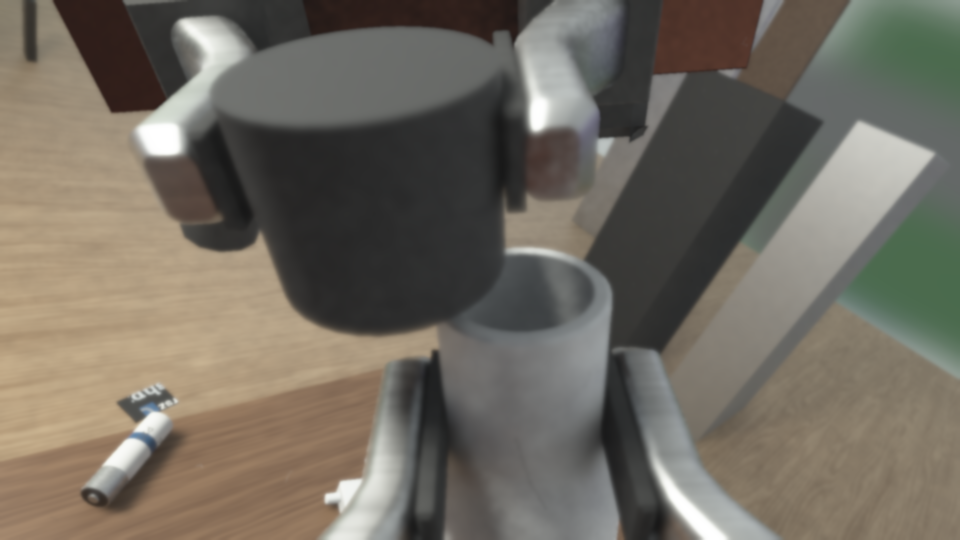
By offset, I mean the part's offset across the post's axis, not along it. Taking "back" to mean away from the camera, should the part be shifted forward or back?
forward
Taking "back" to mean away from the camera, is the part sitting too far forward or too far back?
too far back
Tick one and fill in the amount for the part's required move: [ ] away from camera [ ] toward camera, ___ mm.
Toward camera, 2.6 mm
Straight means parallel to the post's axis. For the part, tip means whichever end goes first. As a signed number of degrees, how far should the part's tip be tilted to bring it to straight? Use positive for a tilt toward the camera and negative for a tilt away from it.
+8.4°
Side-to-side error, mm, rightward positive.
-13.1 mm
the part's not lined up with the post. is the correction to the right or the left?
to the right
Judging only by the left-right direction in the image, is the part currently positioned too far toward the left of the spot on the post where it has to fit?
Yes
